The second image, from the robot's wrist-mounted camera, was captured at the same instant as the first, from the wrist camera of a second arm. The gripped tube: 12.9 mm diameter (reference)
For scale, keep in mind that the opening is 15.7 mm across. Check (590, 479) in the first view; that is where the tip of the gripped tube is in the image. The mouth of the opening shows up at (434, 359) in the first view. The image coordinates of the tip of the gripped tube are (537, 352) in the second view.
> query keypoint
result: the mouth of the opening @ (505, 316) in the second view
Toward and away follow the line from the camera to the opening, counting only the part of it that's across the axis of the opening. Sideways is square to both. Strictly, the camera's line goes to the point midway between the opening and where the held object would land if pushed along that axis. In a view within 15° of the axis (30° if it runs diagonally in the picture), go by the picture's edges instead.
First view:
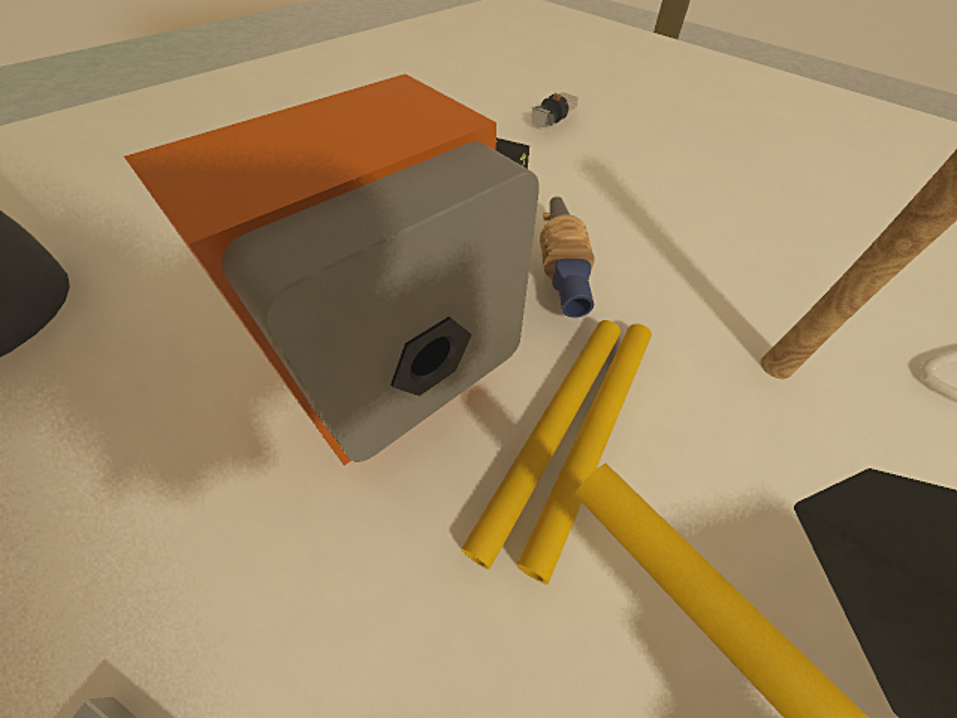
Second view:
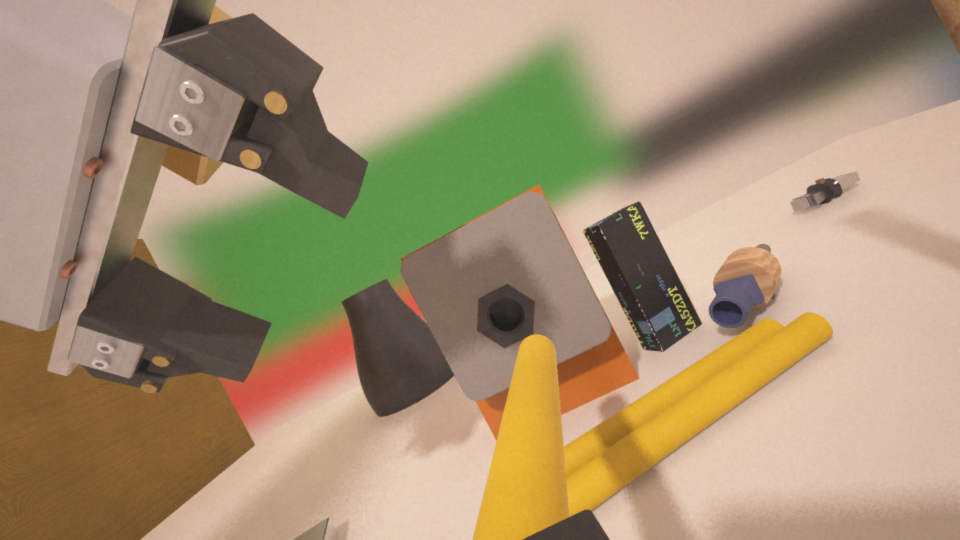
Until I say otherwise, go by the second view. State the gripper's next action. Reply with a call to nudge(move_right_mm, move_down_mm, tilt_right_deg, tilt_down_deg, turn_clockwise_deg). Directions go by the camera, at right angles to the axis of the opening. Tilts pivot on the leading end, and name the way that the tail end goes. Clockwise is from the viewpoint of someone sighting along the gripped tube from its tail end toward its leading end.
nudge(-12.8, -1.6, 4, 0, 0)
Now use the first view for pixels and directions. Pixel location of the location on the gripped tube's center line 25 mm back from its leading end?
(661, 551)
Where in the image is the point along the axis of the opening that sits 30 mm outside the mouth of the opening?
(496, 421)
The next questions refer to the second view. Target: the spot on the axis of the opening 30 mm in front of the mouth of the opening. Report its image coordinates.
(503, 329)
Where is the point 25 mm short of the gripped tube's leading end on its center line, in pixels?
(535, 375)
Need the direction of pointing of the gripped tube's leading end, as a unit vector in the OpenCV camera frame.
[0.15, -0.08, 0.99]
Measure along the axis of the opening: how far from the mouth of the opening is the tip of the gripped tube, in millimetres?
58.9 mm
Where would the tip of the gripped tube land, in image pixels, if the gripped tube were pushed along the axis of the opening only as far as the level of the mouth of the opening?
(531, 320)
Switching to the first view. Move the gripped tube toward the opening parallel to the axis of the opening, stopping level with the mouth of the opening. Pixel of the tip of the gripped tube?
(460, 356)
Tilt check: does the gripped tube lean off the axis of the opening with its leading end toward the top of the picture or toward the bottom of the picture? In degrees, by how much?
2 degrees up
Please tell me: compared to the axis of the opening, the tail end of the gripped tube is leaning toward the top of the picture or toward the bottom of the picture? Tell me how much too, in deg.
2 degrees down
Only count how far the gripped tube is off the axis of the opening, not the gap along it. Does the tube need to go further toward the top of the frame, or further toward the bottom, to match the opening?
Further toward the bottom
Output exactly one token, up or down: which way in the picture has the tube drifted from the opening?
up
